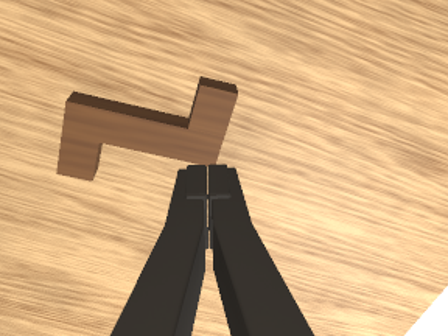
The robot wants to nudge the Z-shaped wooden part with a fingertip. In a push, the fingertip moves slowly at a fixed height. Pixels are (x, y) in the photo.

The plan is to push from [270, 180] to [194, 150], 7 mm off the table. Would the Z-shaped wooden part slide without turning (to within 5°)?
Yes
